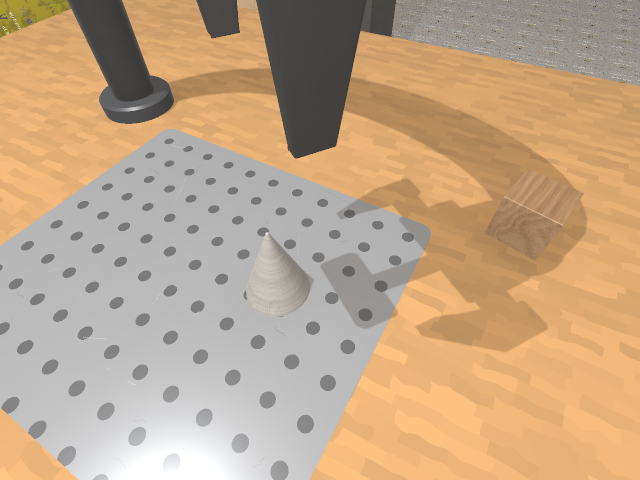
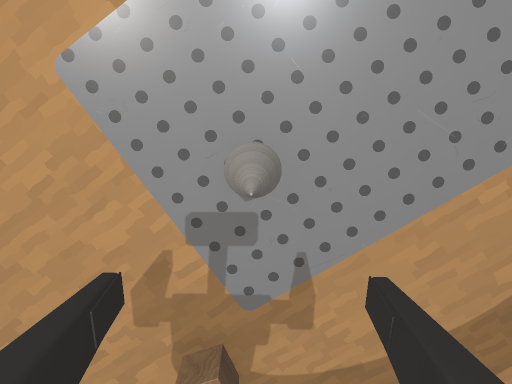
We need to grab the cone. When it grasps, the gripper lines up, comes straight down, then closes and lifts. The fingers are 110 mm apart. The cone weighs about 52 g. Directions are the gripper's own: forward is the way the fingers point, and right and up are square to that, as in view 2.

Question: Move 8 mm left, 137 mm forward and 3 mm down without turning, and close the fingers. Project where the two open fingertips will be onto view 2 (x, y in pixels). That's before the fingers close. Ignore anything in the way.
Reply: (175, 197) and (307, 200)

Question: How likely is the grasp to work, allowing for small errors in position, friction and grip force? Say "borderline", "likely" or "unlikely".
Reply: borderline
